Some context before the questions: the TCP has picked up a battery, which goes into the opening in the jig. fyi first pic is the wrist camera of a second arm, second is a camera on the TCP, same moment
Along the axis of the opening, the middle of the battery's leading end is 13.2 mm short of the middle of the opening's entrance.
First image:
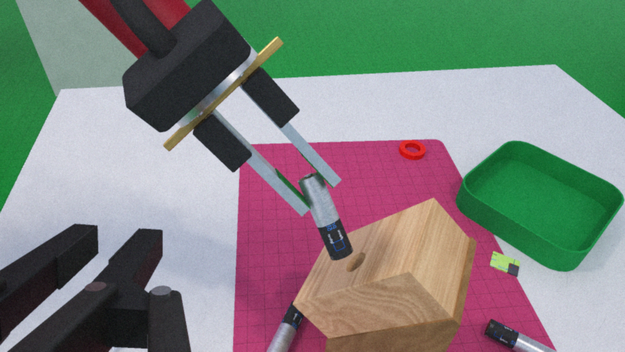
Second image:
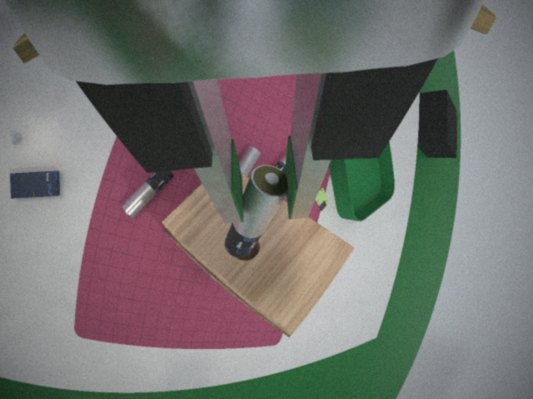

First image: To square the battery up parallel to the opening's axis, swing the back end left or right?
Left
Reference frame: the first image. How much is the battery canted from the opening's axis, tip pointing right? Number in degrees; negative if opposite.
-21
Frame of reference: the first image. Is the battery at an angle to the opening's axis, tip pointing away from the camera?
No
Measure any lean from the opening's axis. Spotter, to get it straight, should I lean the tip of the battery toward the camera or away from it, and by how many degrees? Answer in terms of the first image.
Away from the camera, 3°
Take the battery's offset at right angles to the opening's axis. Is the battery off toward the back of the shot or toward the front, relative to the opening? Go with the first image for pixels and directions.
Toward the front
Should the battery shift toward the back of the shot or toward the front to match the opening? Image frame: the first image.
Toward the back
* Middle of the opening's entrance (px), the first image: (355, 262)
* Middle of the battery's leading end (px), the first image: (342, 254)
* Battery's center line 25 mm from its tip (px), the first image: (329, 225)
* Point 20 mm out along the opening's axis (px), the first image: (338, 244)
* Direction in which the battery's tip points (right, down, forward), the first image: [0.39, 0.91, 0.12]
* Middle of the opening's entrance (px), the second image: (245, 247)
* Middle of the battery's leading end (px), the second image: (238, 245)
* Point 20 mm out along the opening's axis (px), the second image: (242, 236)
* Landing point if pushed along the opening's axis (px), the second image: (241, 251)
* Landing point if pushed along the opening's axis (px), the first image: (353, 266)
